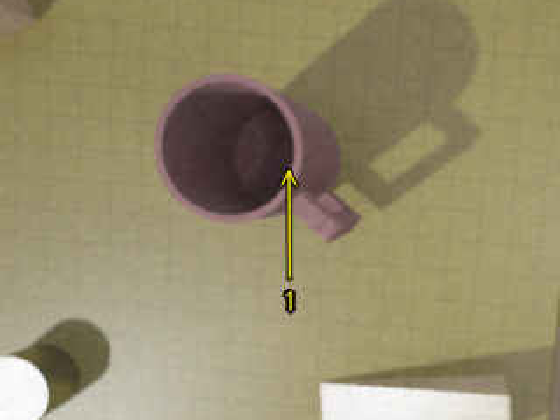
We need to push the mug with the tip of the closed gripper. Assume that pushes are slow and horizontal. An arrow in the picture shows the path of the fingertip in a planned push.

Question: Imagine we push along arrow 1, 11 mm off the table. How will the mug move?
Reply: It slides along with almost no turn.
